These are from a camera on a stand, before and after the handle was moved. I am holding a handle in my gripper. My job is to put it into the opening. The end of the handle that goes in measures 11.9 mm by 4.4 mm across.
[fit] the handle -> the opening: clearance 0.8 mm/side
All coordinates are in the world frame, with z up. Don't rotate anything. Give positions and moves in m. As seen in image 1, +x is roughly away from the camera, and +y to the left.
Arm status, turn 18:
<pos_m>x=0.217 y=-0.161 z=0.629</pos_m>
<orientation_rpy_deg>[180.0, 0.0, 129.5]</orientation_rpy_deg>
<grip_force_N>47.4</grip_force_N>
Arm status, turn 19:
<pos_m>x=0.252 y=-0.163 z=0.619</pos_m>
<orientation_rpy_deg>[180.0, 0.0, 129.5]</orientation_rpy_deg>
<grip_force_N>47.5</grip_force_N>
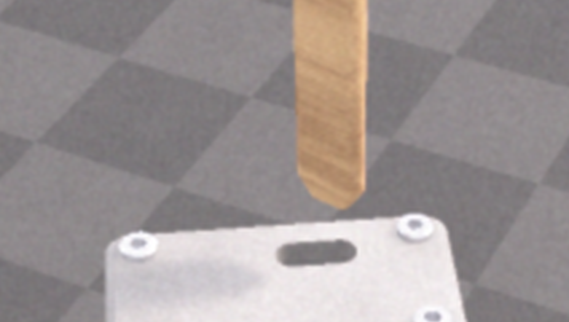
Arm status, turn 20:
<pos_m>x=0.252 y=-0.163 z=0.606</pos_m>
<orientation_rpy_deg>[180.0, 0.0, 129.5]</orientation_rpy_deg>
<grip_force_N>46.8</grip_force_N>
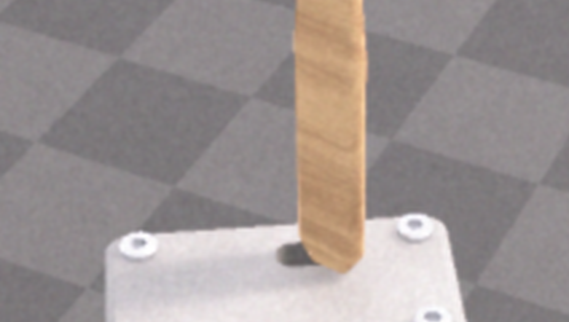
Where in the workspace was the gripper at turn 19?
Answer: x=0.252 y=-0.163 z=0.619
